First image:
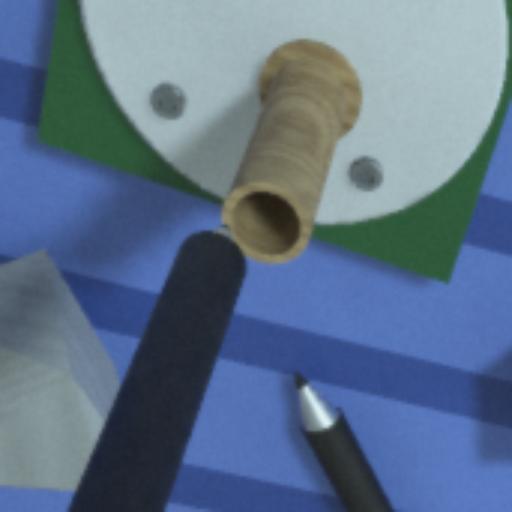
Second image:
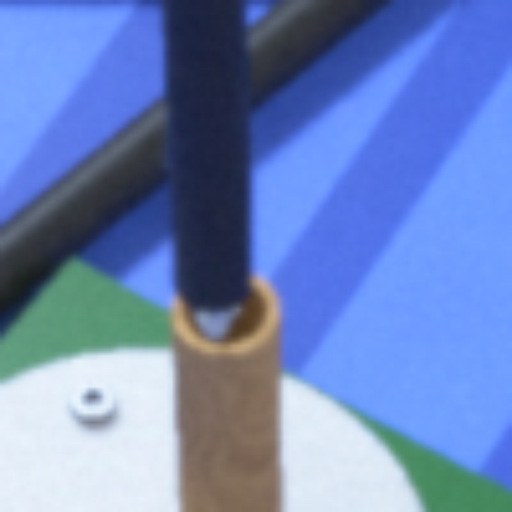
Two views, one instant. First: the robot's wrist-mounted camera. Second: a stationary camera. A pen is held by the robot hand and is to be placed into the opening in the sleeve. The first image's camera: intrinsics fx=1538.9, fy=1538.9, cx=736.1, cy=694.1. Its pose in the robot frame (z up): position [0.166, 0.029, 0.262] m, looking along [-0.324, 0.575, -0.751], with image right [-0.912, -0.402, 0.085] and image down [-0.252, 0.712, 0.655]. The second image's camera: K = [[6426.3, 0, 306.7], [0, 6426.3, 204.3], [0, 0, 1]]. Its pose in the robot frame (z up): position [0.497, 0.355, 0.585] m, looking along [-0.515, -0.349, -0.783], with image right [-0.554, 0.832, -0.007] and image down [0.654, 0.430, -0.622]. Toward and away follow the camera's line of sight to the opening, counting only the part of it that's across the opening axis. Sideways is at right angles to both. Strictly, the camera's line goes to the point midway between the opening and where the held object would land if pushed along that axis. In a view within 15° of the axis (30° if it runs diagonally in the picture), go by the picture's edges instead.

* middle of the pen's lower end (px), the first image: [226, 227]
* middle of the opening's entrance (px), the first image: [266, 223]
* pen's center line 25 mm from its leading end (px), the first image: [191, 318]
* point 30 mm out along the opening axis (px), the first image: [228, 334]
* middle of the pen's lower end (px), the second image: [215, 342]
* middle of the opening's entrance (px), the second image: [225, 310]
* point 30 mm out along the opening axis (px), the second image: [220, 124]
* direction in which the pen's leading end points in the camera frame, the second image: [0.01, 0.62, 0.78]
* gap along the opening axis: 1 mm
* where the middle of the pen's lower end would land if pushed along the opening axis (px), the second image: [215, 348]
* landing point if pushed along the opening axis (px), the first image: [227, 224]
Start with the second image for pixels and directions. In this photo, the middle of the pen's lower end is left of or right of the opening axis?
left
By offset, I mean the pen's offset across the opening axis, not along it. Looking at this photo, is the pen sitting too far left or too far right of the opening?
It's sitting too far left.
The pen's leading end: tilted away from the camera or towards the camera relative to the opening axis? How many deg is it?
0 degrees
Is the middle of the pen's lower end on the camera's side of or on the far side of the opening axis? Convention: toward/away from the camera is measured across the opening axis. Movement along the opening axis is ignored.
camera's side
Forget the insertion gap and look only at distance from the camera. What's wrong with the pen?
Too close to the camera.
